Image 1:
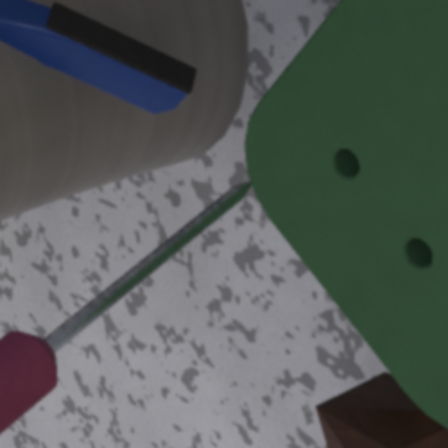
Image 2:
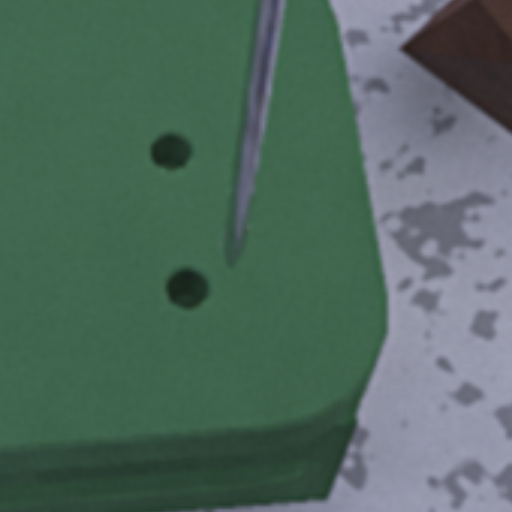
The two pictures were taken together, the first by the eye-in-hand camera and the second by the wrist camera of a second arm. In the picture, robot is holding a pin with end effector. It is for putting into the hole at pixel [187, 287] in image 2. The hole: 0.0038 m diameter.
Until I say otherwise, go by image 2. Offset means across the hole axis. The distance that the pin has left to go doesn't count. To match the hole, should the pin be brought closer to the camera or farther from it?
Farther

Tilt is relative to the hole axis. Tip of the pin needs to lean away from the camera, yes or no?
Yes

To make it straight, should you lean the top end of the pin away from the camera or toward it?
toward

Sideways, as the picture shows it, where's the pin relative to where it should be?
Too far right

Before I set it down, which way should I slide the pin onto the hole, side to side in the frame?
Left

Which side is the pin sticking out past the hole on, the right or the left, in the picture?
right
